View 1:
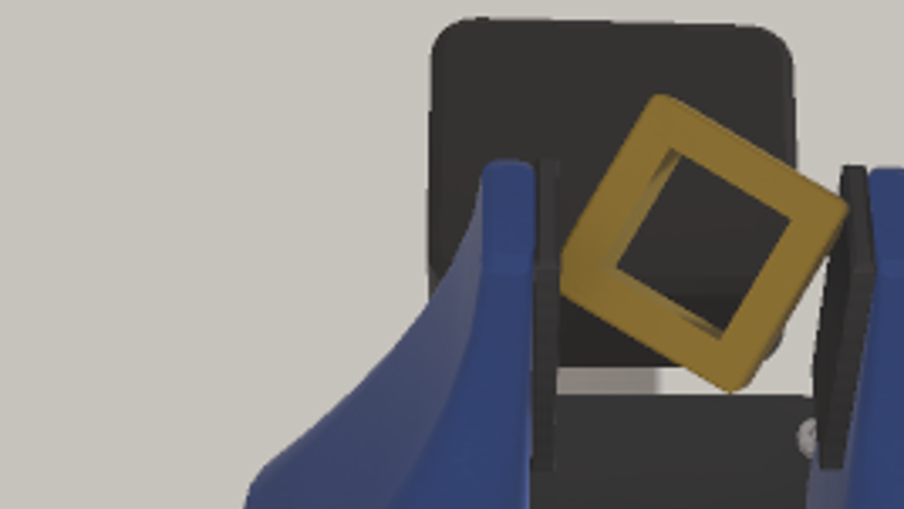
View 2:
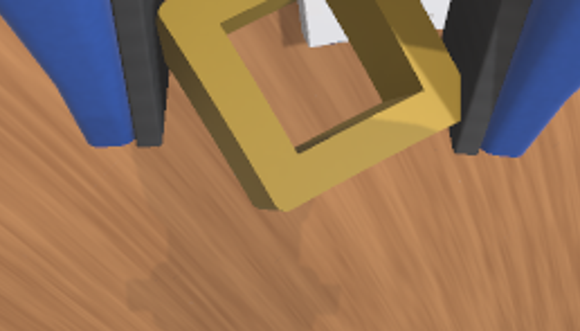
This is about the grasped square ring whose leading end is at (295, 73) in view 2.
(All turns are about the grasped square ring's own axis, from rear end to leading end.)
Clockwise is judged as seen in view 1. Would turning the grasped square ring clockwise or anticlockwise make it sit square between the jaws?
anticlockwise
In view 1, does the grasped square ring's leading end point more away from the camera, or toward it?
toward
